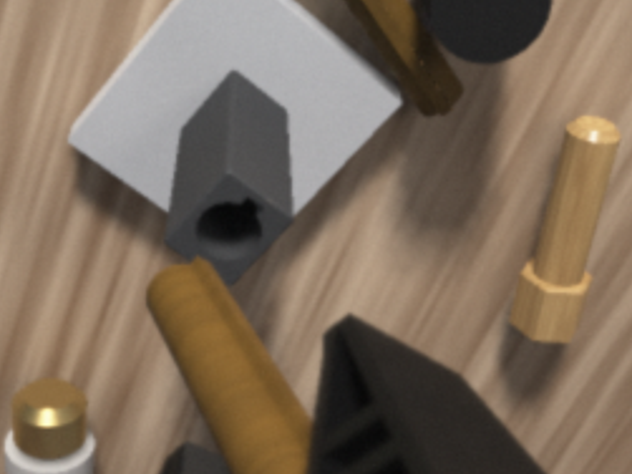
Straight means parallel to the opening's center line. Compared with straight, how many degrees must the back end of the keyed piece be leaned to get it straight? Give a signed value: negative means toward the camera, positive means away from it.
+5°

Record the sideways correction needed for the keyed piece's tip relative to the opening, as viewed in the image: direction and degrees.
Right, 18°

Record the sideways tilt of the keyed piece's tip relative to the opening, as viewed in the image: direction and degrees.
Left, 18°

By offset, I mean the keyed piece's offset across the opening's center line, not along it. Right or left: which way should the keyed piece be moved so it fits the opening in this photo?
right
